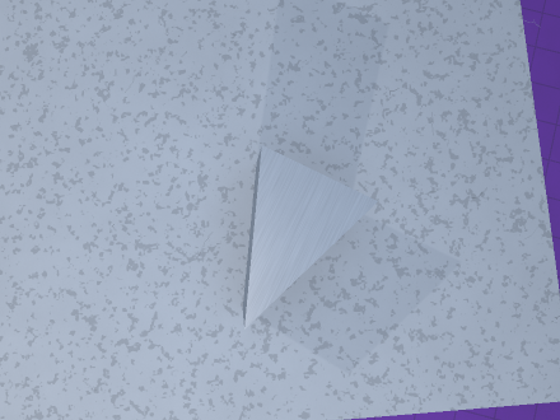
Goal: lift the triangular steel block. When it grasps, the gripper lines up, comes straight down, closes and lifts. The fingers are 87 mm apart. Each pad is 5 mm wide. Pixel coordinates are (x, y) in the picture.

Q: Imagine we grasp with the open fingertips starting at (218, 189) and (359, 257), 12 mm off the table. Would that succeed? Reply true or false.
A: true
